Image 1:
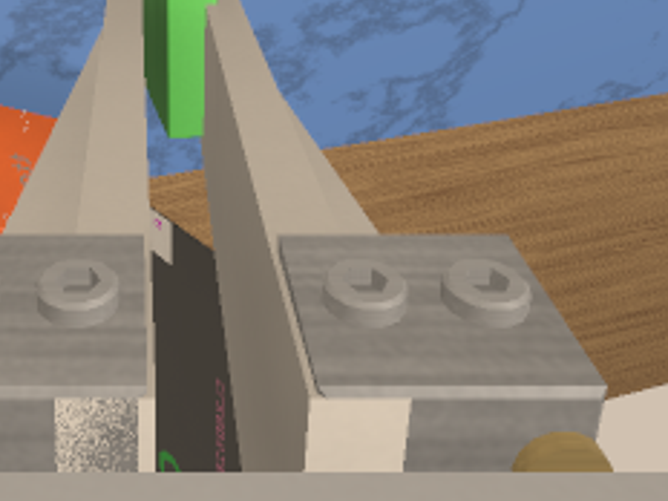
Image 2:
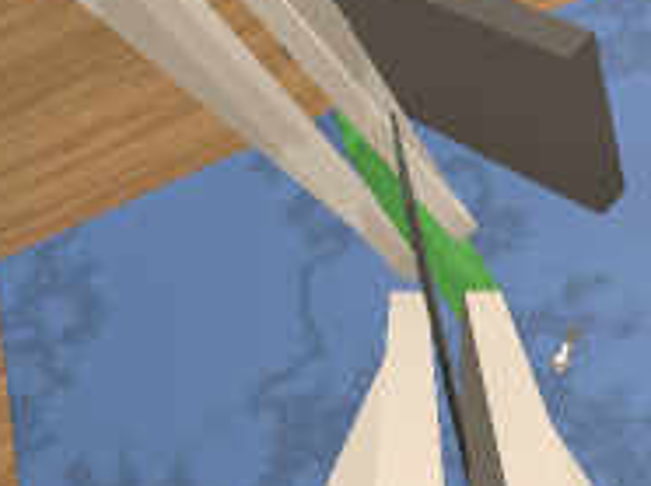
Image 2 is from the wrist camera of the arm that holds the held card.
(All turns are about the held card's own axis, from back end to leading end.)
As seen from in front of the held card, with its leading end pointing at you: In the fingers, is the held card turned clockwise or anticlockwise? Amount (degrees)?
clockwise, 13°
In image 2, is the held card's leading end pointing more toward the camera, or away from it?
away
